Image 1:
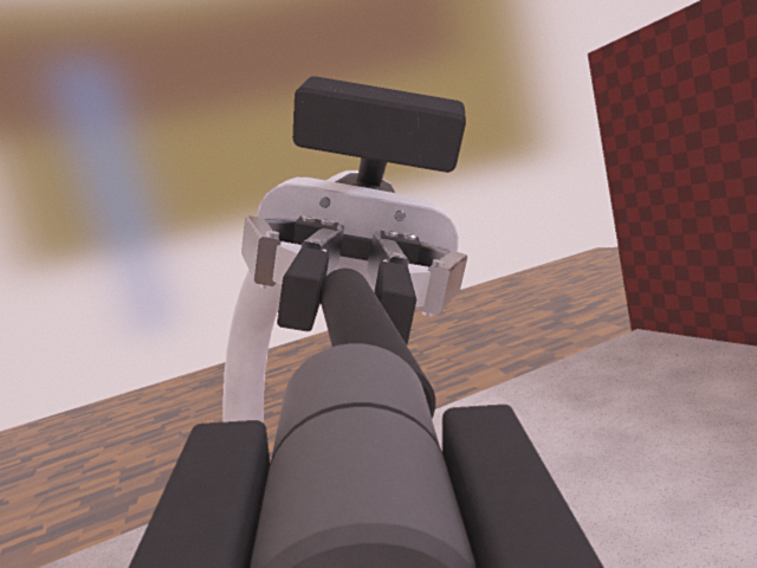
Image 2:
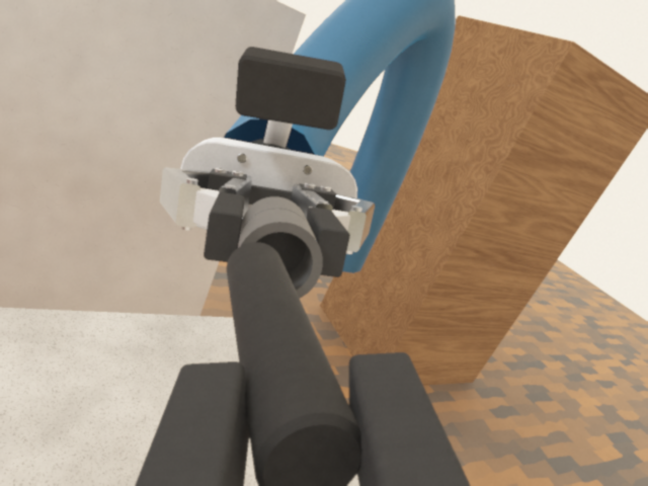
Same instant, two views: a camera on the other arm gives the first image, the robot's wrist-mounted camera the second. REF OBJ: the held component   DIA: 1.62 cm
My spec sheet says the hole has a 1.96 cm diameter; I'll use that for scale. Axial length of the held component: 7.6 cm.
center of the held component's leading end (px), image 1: [395, 410]
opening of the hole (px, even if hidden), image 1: [354, 409]
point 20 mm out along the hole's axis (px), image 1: [351, 359]
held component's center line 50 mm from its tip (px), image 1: [355, 319]
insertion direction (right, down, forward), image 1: [0.07, 0.31, -0.95]
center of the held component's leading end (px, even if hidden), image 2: [254, 267]
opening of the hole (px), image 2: [280, 263]
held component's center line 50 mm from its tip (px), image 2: [282, 362]
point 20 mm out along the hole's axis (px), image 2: [284, 288]
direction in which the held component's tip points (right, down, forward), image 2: [-0.25, -0.32, 0.92]
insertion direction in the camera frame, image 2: [-0.14, -0.27, 0.95]
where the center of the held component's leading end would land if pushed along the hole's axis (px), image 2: [254, 265]
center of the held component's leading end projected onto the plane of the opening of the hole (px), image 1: [395, 414]

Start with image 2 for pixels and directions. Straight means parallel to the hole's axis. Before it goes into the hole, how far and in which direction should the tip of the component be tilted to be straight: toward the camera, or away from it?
3° away from the camera

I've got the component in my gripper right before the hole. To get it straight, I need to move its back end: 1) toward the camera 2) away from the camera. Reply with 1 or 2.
1

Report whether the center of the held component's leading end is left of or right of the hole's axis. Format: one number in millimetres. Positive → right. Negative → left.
-8

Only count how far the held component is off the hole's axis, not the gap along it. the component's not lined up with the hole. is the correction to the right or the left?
to the right

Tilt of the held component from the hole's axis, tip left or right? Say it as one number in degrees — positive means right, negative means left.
-6

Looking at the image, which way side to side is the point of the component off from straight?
Left
